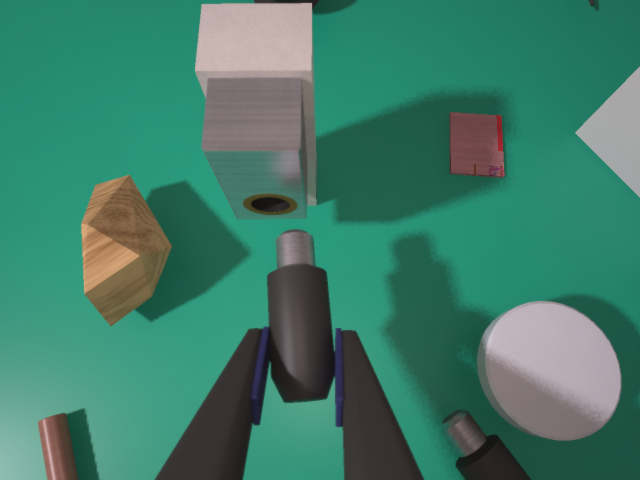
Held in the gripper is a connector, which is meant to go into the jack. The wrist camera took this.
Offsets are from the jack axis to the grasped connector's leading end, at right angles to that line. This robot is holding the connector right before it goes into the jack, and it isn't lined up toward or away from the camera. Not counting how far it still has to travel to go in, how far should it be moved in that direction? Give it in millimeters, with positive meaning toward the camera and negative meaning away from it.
+2.3 mm
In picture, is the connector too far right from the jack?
Yes
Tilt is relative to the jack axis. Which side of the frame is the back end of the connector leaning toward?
Right
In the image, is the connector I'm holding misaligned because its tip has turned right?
No
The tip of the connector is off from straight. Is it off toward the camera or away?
away
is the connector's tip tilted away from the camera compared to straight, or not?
yes
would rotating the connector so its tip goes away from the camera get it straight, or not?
no
